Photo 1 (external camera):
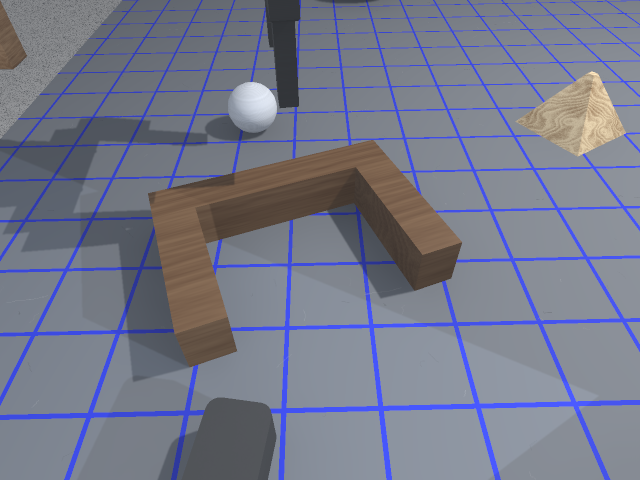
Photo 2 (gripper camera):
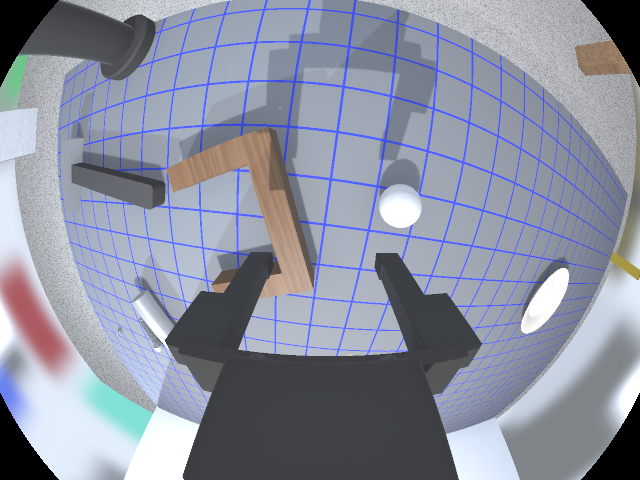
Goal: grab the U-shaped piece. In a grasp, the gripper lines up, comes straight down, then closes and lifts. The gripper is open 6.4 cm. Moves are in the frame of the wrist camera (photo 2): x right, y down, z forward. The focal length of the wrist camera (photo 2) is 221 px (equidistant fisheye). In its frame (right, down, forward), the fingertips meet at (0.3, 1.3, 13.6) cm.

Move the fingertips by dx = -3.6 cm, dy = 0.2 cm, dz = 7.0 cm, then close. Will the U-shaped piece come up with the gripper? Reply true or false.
true

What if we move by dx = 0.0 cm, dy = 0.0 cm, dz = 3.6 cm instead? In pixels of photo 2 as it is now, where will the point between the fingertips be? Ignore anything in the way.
(323, 256)

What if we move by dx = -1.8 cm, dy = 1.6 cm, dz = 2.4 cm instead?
(298, 278)

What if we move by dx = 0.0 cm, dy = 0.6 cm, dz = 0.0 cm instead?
(323, 270)

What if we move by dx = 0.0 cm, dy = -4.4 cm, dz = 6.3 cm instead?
(322, 205)
